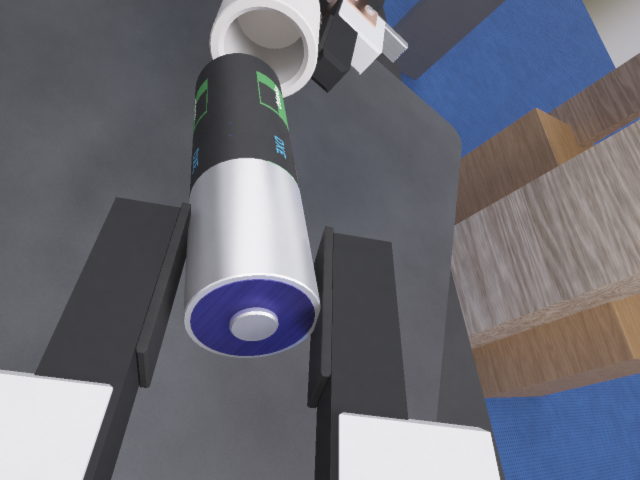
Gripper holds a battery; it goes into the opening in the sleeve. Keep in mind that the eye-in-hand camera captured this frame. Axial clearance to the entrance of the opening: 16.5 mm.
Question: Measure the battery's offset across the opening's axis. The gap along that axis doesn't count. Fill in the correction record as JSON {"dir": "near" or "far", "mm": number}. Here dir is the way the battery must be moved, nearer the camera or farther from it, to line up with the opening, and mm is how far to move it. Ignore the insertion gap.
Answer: {"dir": "near", "mm": 3.9}
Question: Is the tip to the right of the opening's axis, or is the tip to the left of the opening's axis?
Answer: left
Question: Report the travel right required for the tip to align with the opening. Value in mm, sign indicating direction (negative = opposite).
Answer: 3.6
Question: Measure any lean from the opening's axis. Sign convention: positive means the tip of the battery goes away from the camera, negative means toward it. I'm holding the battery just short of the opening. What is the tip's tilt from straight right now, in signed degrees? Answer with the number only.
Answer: 4
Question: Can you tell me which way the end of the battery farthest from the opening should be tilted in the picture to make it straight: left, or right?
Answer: Left
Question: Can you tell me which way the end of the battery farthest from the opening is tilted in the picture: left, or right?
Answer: Right
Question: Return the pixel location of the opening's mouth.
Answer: x=263, y=52
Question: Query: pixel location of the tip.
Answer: x=238, y=93
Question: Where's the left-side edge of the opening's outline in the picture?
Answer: x=223, y=39
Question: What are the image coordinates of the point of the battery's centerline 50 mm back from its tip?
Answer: x=247, y=231
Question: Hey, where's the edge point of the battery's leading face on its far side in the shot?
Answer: x=231, y=128
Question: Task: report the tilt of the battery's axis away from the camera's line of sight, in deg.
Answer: 29°
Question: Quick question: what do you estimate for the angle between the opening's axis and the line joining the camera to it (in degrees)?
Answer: 27°
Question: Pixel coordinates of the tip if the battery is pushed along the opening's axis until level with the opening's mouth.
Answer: x=247, y=61
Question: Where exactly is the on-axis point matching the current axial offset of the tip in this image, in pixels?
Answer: x=256, y=83
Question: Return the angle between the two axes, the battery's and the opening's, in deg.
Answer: 10°
